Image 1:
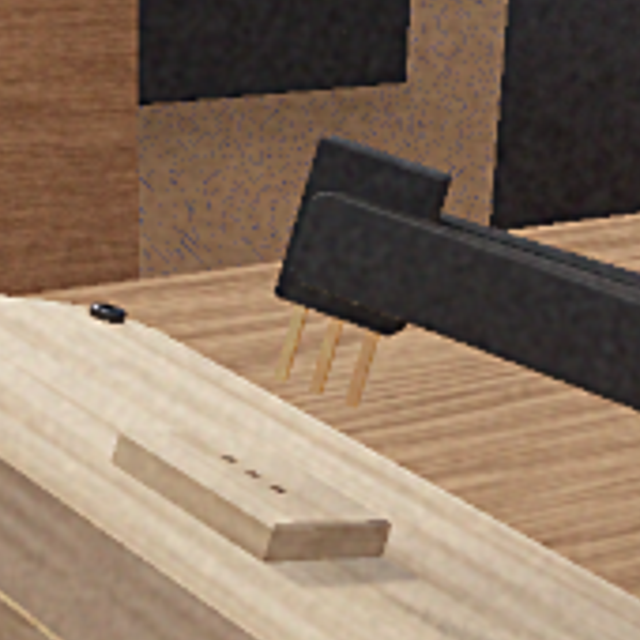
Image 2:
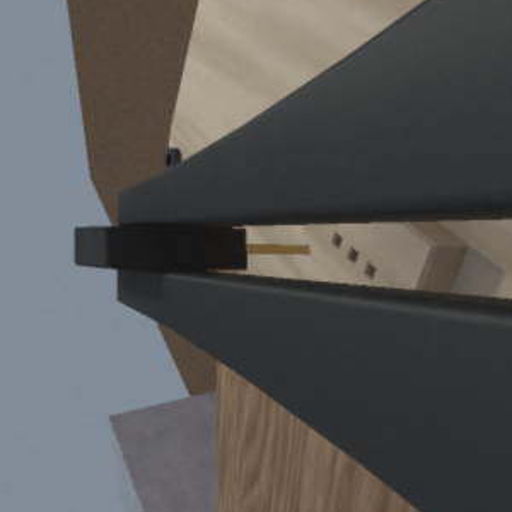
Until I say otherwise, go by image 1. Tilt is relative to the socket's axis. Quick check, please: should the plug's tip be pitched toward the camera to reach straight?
Yes
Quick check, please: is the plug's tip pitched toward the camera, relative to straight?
No
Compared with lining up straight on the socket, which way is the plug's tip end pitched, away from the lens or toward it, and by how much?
Away from the lens, 2°
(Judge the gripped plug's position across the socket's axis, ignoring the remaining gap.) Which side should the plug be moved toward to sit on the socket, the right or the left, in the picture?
left
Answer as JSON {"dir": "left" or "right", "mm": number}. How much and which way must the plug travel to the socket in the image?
{"dir": "left", "mm": 3.0}
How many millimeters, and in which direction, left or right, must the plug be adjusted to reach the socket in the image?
3.0 mm, left
